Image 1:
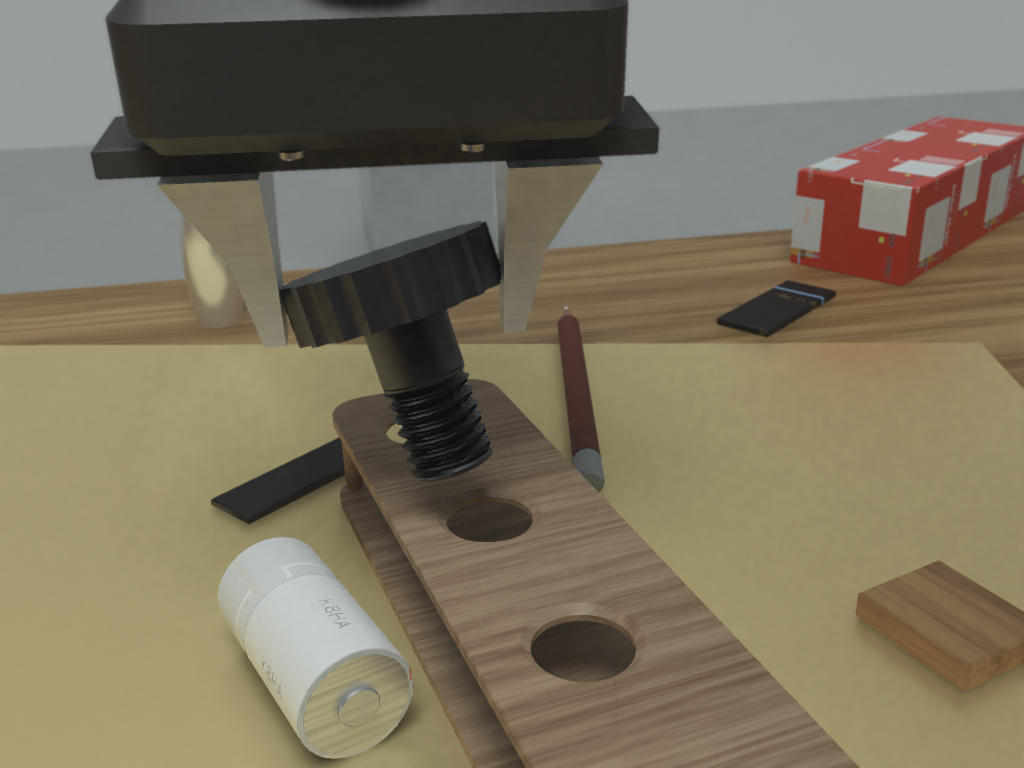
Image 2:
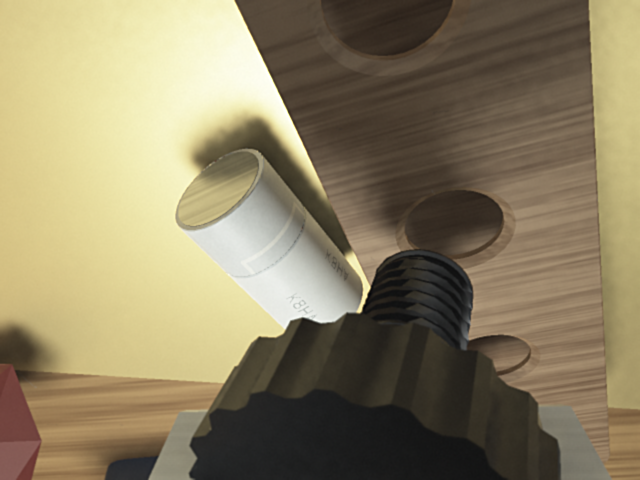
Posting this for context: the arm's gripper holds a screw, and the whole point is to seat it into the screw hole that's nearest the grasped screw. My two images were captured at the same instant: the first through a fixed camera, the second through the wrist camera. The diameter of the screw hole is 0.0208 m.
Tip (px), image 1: x=453, y=465
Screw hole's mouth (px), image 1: x=489, y=513
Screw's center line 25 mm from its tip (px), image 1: x=419, y=363
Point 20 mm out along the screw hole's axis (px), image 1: x=486, y=438
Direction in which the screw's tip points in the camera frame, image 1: [0.30, 0.93, 0.21]
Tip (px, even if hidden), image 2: x=423, y=288
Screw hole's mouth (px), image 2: x=454, y=231
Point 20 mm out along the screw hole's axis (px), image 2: x=469, y=308
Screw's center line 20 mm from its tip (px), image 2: x=404, y=359
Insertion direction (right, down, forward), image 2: [0.04, -0.71, 0.70]
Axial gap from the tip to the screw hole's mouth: 14.3 mm
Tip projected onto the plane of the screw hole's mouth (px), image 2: x=416, y=236
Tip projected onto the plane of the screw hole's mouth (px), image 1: x=456, y=518
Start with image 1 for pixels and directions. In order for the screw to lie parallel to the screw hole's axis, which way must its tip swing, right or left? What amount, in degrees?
16 degrees left
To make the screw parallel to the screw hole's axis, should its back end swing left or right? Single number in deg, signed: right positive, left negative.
16
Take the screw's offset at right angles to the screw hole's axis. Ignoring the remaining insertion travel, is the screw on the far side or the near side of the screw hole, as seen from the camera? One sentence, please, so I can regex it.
It is on the near side.
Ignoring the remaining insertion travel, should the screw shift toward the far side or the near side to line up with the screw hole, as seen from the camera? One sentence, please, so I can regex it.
It should shift toward the far side.
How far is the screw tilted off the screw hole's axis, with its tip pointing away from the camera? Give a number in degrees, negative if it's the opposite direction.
-13
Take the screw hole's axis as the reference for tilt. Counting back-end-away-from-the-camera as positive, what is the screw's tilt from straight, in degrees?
13 degrees
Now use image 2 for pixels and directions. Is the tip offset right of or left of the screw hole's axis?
Left
